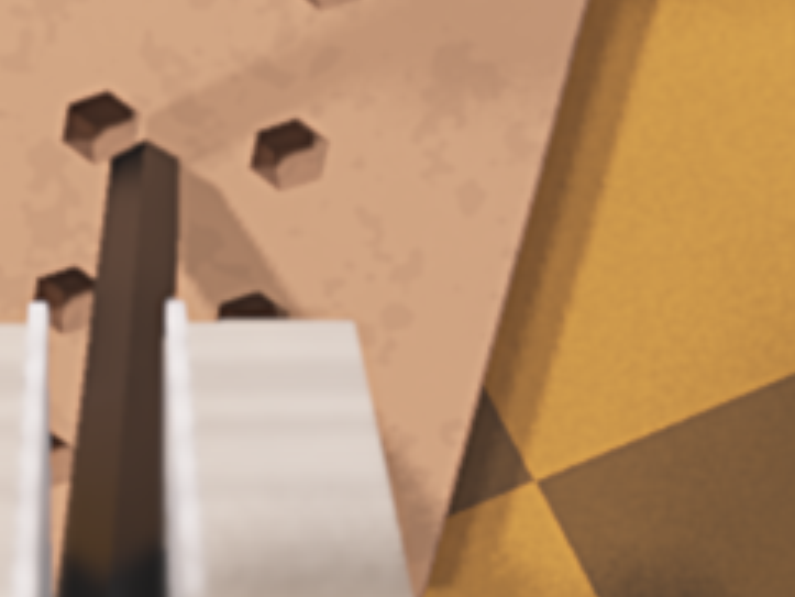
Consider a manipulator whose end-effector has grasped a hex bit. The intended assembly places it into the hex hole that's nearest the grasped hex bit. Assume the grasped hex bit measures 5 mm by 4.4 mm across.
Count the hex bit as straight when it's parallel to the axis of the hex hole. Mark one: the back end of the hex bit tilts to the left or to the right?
left
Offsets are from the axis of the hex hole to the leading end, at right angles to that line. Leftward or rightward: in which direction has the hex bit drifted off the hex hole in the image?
Rightward
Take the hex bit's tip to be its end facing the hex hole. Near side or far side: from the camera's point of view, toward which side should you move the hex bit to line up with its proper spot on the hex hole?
Near side
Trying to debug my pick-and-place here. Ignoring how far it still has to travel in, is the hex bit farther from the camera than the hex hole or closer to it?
Farther
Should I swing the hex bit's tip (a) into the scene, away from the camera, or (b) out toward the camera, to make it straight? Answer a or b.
b
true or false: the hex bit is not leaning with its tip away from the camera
false
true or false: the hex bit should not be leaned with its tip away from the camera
true
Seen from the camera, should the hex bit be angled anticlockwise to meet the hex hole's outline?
No
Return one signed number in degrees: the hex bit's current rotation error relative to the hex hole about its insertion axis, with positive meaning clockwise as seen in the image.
-10
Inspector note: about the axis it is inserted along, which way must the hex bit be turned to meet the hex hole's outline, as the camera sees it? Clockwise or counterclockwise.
clockwise
